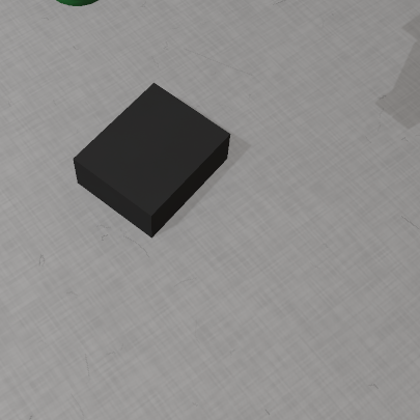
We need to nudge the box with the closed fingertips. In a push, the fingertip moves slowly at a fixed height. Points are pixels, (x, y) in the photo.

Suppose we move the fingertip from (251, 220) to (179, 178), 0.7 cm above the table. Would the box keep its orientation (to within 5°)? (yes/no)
yes
